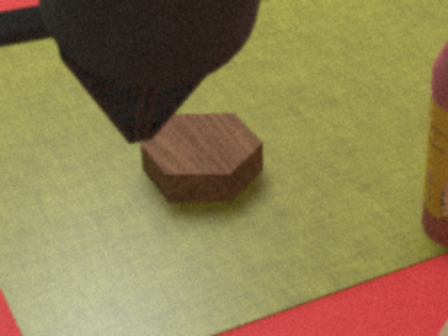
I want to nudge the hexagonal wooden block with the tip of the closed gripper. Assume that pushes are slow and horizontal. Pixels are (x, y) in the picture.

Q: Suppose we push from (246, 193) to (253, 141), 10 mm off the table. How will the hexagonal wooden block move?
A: It slides, and turns counterclockwise by about 20° (seen from above).

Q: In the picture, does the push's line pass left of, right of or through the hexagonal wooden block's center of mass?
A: Right of it

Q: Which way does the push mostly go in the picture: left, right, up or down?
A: up
